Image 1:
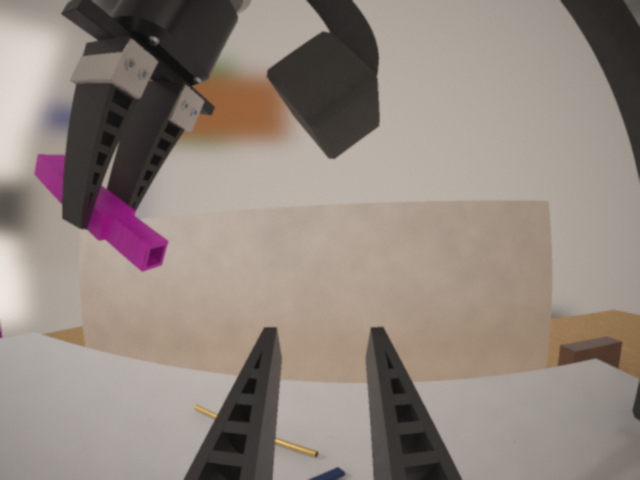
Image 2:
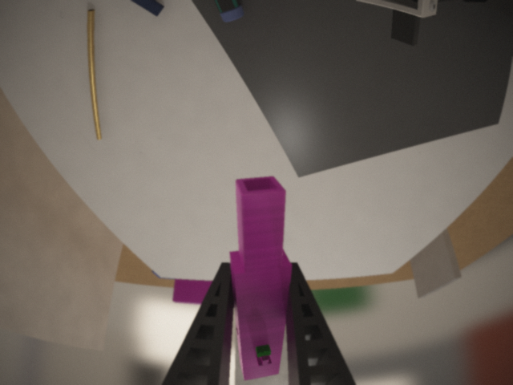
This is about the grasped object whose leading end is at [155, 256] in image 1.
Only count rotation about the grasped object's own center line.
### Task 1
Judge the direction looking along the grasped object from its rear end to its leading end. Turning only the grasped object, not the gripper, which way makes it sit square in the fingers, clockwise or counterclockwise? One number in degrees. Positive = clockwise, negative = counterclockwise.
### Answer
-13
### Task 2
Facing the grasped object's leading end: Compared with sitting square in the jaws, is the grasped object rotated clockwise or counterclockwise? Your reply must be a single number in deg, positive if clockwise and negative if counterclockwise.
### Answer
-13
